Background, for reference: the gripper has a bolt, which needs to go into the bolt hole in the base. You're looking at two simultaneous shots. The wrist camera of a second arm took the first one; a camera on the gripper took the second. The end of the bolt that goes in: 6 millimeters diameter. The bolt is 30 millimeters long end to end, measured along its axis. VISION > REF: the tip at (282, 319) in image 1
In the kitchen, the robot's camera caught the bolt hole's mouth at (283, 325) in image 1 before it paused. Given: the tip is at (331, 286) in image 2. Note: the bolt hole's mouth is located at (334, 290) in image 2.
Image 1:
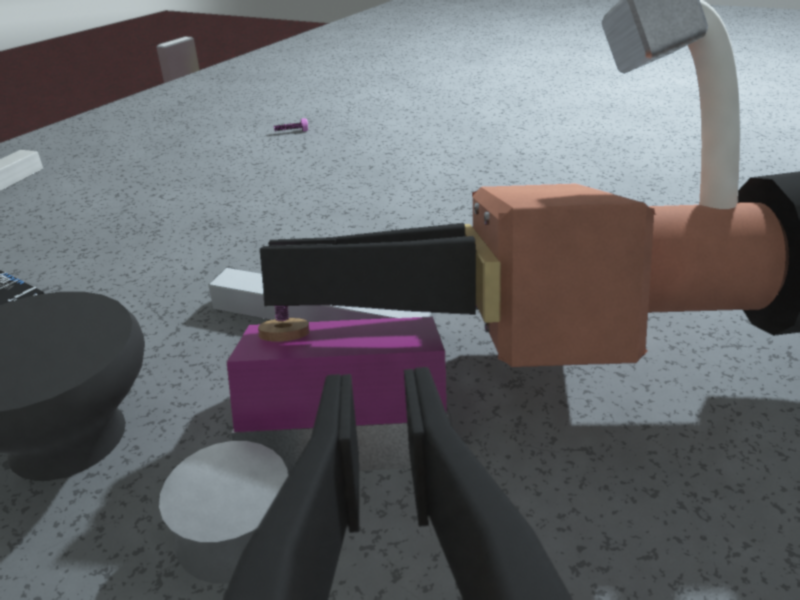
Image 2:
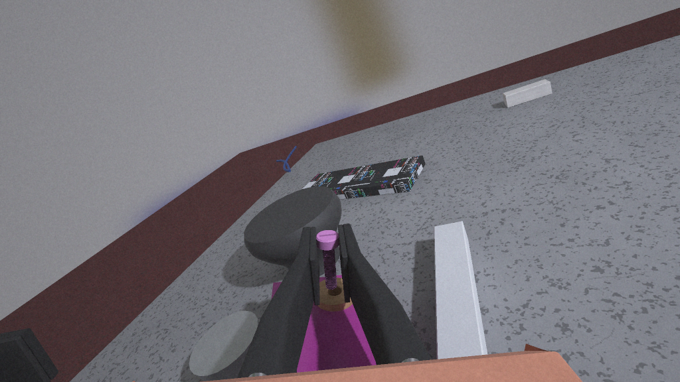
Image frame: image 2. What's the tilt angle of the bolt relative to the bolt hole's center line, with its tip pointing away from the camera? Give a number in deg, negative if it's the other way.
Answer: 0.5
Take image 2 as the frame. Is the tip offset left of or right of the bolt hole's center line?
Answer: left
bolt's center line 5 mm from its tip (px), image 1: (281, 308)
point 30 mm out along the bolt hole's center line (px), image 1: (277, 256)
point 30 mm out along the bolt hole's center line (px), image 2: (330, 240)
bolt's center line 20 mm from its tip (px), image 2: (328, 253)
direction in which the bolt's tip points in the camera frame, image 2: [0.06, 0.93, 0.37]
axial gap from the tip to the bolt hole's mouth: 2.8 mm
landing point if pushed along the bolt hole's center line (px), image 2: (331, 290)
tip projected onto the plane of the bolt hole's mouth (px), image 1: (282, 326)
